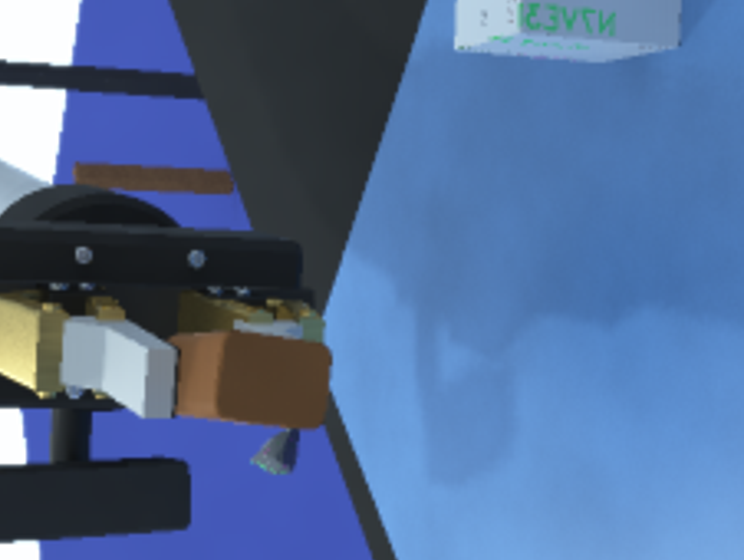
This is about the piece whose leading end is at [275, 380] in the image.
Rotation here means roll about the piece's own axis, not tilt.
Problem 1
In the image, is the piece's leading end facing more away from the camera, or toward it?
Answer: toward

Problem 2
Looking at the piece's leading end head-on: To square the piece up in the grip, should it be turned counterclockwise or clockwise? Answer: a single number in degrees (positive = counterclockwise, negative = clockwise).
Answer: 7

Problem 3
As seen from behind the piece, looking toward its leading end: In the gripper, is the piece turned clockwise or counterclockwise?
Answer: counterclockwise

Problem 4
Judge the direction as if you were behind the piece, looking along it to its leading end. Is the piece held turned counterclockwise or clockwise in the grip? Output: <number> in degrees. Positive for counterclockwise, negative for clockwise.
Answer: 7

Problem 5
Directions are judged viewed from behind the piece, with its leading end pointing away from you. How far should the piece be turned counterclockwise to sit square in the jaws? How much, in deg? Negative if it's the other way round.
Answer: -7
